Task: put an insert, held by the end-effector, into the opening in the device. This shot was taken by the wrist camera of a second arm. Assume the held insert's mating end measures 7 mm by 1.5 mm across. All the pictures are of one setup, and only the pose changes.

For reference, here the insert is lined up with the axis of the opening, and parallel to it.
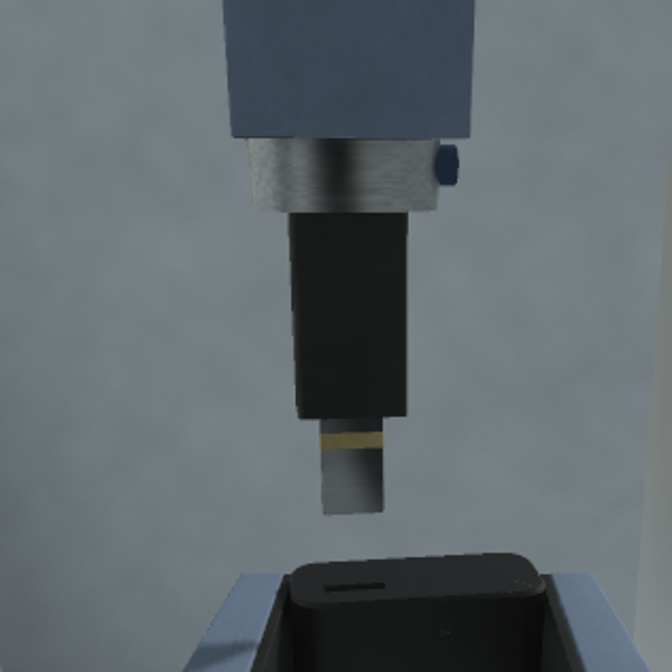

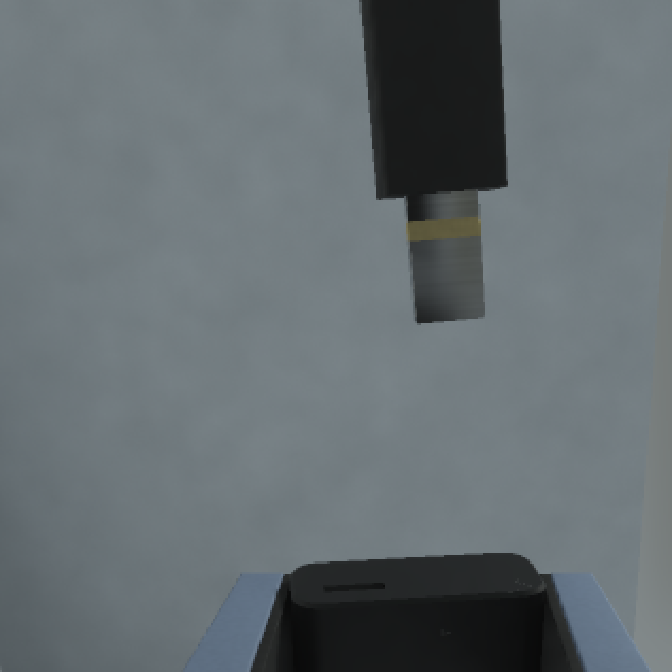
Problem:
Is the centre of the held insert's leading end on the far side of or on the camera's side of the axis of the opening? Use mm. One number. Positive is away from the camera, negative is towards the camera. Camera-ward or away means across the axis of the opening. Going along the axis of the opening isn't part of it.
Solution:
-7
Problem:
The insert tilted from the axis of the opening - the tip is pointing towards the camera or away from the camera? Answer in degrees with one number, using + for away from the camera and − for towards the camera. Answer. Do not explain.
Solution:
-5
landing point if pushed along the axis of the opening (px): (444, 612)

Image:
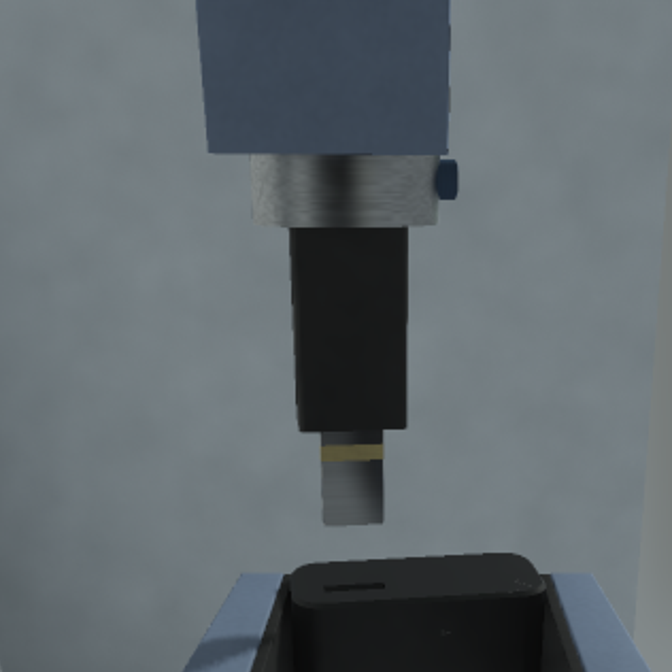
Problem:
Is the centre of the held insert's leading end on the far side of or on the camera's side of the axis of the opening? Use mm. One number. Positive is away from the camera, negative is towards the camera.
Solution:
0
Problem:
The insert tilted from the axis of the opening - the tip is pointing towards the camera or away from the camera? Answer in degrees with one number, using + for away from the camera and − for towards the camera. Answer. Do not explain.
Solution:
0
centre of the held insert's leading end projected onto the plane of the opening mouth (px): (354, 587)

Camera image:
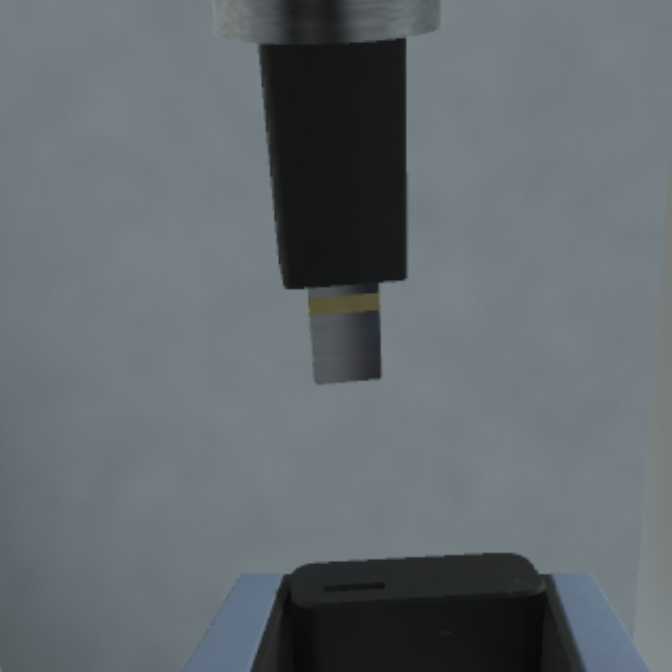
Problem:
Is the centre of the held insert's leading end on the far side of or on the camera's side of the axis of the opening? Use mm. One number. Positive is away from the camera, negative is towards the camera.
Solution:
-4
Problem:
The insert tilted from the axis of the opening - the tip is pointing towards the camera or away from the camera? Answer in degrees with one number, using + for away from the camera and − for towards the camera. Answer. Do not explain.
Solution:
17
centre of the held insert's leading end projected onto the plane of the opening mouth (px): (352, 603)

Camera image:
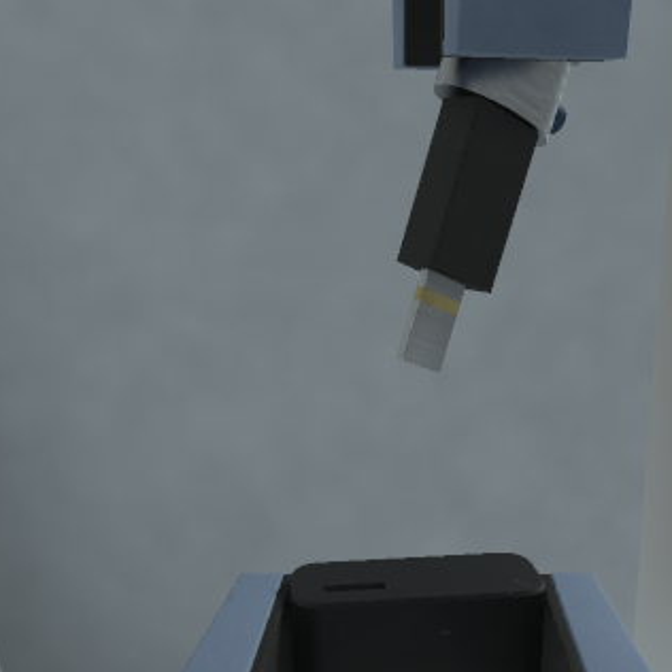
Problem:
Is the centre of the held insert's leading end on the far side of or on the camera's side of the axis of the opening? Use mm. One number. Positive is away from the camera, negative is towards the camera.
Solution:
25
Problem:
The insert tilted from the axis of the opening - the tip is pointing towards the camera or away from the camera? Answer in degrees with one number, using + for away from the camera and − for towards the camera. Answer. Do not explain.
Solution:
-13
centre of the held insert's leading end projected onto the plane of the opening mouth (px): (417, 515)
